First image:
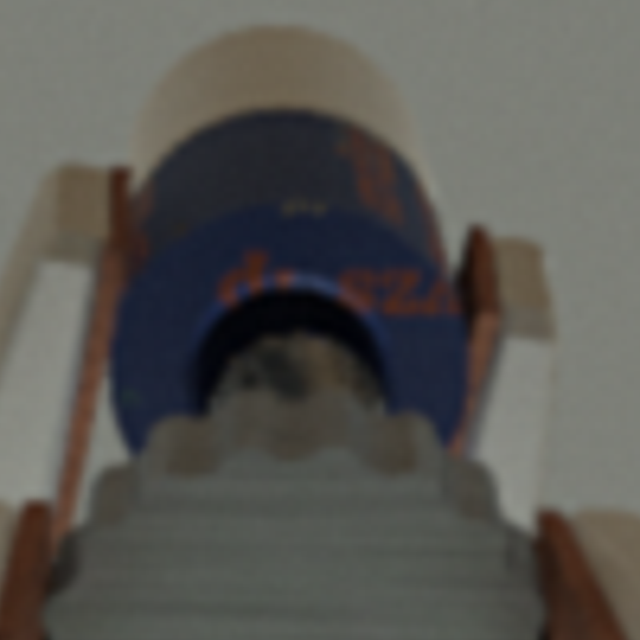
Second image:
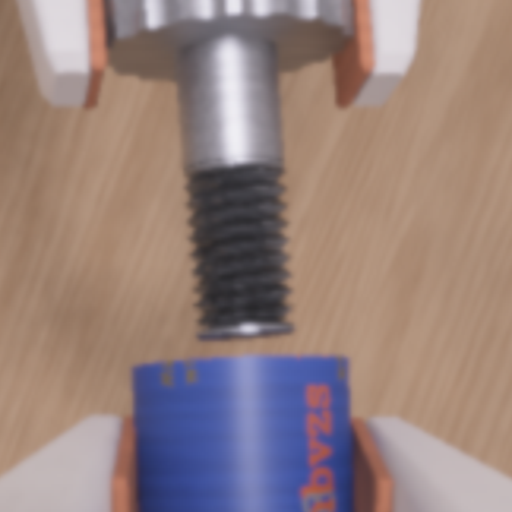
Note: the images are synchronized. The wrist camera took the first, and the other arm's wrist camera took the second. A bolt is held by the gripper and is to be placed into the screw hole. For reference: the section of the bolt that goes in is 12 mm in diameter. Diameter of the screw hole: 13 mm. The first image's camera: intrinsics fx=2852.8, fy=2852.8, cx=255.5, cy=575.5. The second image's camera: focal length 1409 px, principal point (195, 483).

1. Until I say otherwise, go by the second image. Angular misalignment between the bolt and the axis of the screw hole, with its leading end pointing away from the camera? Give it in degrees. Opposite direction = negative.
1

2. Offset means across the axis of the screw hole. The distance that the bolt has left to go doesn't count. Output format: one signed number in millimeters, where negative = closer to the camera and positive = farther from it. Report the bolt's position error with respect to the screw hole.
-1.4

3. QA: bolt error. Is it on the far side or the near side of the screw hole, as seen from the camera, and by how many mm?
Near side, 1.4 mm

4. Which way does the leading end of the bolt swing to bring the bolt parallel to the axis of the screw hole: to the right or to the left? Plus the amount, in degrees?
Left, 2°

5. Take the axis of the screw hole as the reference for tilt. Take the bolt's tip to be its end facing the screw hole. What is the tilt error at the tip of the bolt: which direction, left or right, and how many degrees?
Right, 2°
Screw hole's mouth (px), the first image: (289, 377)
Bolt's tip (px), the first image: (297, 413)
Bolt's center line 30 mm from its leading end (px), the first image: (295, 603)
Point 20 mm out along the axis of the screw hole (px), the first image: (297, 491)
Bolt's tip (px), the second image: (245, 336)
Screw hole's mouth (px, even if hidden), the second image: (239, 363)
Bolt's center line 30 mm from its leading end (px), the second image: (227, 70)
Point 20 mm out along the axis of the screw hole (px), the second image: (232, 188)
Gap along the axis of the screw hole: 2.9 mm
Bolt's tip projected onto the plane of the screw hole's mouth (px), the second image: (246, 362)
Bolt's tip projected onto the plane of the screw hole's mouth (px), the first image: (296, 398)
